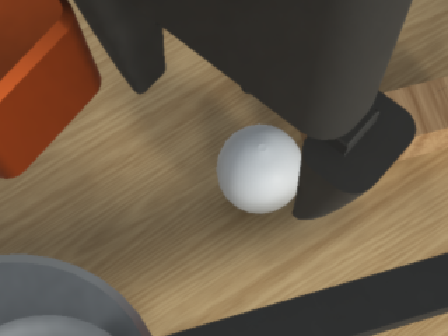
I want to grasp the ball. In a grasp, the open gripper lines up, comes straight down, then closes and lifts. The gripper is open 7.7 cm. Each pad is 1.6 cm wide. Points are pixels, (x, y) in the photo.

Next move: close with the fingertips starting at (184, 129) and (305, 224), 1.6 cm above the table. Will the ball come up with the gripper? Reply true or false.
true
